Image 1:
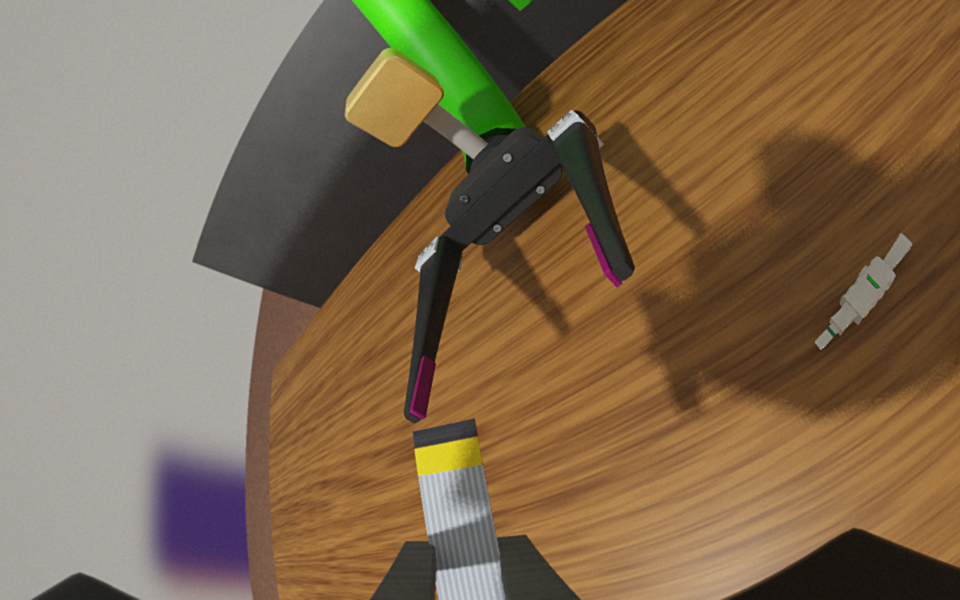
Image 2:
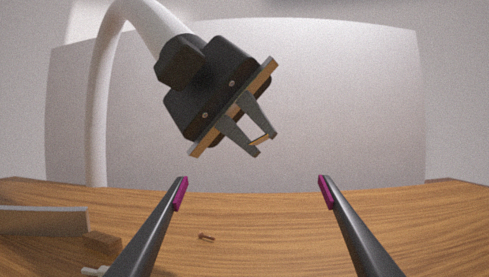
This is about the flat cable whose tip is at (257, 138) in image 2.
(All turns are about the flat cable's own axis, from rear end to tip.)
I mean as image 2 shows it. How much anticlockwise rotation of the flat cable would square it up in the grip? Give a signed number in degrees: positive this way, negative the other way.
18

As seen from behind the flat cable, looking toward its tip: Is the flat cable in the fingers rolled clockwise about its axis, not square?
No

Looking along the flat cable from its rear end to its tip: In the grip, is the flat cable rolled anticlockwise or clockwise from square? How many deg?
18° anticlockwise

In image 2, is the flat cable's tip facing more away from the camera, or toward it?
Toward
